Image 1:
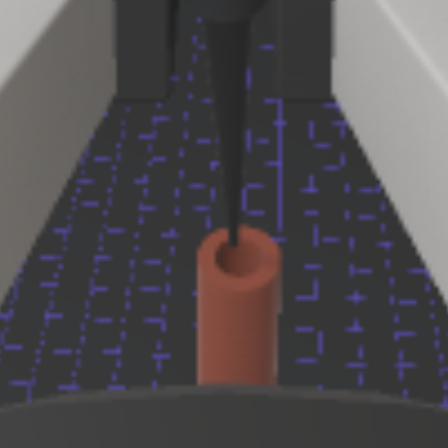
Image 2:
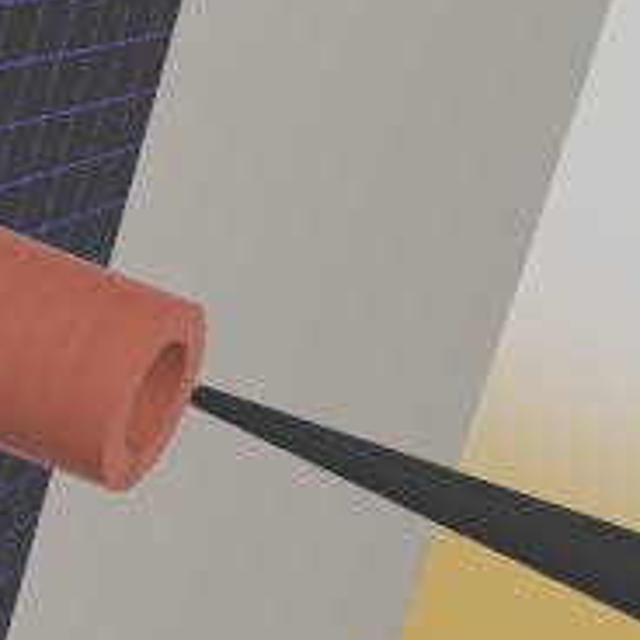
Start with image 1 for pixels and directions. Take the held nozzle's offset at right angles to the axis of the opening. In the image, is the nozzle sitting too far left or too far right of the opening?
Left
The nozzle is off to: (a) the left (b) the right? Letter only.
a
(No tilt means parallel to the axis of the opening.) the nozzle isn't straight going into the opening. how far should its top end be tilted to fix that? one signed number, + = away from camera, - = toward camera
+8°
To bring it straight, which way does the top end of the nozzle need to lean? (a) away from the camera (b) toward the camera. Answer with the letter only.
a
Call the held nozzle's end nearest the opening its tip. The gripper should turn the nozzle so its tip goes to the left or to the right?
So the tip goes to the left.
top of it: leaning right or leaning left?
left
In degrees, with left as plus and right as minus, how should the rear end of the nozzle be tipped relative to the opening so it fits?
-2°
